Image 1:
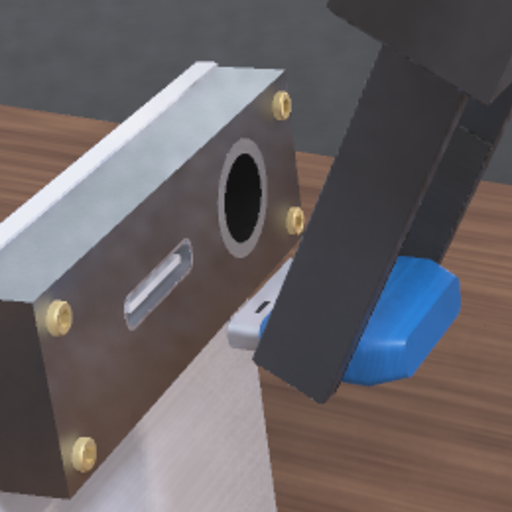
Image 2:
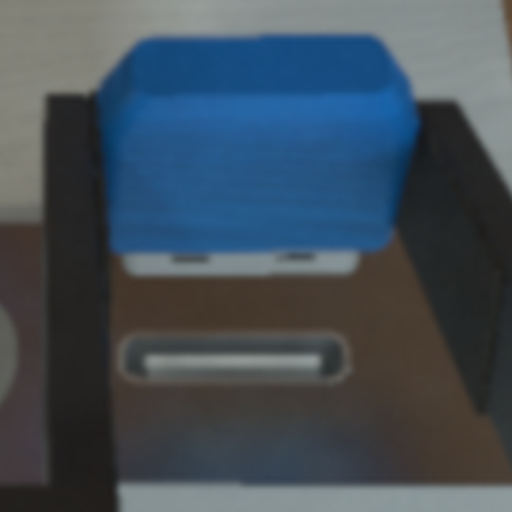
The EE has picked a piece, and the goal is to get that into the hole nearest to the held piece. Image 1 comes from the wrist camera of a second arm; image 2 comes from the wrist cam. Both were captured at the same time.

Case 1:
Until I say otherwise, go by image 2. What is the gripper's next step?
Tilt the piece's back end 4 deg left, pivoting on its leading end. Twist it 3 deg clockwise, as seen from its back end. Move the piece 1.0 mm left and 1.5 mm closer to the camera. Then slide it straight in.
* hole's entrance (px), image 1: (159, 283)
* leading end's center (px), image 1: (261, 301)
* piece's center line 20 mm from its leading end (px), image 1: (366, 316)
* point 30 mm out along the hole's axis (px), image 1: (318, 296)
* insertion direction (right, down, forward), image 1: [-0.96, -0.08, 0.28]
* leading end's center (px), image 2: (239, 255)
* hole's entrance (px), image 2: (232, 357)
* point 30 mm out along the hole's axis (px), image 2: (228, 213)
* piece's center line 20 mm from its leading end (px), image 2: (251, 144)
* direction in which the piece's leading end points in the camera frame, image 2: [0.04, 0.65, 0.76]
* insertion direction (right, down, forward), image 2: [0.12, 0.63, 0.76]
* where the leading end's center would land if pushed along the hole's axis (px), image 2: (240, 346)
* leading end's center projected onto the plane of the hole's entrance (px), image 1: (158, 293)
